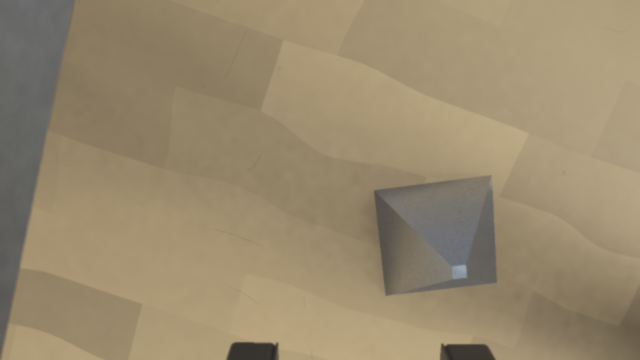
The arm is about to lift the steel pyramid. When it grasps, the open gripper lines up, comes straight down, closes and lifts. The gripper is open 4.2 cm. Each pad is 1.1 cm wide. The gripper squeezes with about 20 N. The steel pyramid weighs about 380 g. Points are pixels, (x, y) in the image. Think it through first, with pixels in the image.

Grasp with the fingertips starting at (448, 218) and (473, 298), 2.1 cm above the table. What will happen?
Way in: clear.
The fingers overlap it by 1.9 cm from their tips.
They meet a corner or a slope.
That's too steep for friction to hold.
Answer: It slips out of the fingers as they lift.
